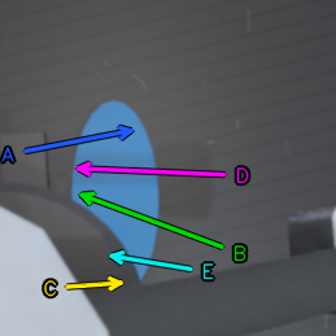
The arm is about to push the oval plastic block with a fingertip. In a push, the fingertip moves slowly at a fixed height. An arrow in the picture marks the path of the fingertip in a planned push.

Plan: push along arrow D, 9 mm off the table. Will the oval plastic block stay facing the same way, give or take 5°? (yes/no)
no
